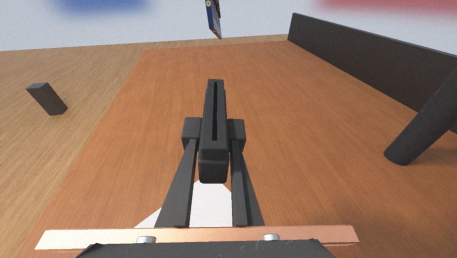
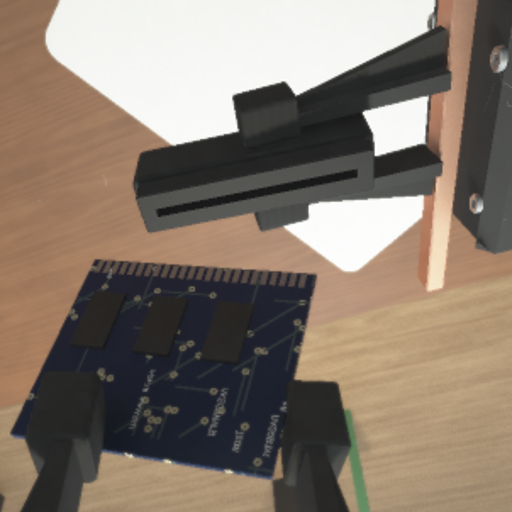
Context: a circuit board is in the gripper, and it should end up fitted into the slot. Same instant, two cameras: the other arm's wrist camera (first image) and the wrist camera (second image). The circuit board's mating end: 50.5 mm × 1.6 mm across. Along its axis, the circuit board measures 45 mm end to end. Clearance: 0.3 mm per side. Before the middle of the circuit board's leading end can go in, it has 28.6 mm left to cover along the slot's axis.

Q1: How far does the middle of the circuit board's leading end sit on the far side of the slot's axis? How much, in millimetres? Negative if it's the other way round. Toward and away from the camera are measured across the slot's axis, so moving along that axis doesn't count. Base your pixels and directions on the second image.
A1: 2.4
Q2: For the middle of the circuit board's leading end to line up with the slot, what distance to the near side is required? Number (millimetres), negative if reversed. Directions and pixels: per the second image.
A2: 2.4
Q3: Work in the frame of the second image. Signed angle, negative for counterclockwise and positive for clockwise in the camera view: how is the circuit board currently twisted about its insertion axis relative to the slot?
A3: 3°
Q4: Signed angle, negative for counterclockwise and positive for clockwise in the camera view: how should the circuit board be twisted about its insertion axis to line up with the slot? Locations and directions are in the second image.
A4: -3°
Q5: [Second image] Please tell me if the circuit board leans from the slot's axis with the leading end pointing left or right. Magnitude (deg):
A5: 15° right
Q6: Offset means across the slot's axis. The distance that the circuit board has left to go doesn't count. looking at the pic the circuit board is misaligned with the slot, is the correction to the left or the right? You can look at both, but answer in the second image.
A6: to the right
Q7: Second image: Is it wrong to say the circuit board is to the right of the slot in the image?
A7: Yes
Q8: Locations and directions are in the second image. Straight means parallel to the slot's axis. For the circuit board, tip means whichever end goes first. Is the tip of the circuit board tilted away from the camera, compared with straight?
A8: No
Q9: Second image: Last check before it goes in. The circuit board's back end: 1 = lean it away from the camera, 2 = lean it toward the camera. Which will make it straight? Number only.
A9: 2
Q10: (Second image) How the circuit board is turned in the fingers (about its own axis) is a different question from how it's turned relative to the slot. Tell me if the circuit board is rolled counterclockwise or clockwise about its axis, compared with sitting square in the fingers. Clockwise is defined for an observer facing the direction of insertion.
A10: Counterclockwise
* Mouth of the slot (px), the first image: (215, 104)
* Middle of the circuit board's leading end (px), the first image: (217, 35)
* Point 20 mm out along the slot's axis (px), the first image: (216, 66)
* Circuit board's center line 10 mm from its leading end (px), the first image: (214, 9)
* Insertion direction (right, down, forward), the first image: [-0.08, 0.74, 0.67]
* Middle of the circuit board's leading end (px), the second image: (200, 268)
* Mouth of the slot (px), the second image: (255, 193)
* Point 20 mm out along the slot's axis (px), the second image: (259, 235)
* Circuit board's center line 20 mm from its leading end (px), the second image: (173, 343)
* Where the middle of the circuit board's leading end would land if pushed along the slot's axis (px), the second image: (203, 203)
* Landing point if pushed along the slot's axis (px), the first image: (215, 91)
